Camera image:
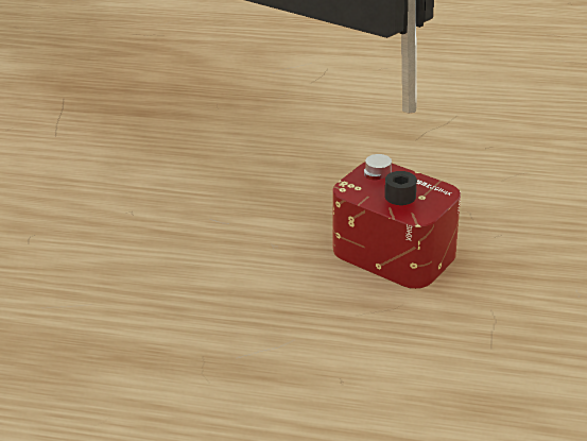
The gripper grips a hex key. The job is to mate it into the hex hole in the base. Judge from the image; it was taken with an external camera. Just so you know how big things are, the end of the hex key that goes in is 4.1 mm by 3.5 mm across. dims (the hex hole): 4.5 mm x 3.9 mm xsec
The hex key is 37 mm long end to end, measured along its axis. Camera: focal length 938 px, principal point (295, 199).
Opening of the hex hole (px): (401, 179)
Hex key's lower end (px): (409, 110)
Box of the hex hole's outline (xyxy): [394, 175, 408, 183]
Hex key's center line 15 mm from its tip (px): (409, 57)
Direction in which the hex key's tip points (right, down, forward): [0.08, 0.84, 0.54]
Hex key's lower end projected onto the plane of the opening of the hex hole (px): (406, 191)

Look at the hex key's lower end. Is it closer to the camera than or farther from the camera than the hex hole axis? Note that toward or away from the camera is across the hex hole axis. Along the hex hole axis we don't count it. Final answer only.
Closer

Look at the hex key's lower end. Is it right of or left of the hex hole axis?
Right

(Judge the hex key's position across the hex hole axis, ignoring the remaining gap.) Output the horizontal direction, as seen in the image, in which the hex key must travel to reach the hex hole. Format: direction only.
left

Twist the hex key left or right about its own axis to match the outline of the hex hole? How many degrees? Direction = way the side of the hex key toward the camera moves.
Unclear from this view: somewhere between 12 degrees left and 20 degrees right. A closer look or another angle would help.

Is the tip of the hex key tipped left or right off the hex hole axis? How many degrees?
3 degrees right

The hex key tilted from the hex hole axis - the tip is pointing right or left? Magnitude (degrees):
3 degrees right

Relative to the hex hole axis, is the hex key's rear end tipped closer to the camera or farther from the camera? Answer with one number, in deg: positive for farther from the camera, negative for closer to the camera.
1

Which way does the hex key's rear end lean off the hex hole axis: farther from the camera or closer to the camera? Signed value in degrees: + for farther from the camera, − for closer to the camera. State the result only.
1
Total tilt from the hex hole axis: 3 degrees
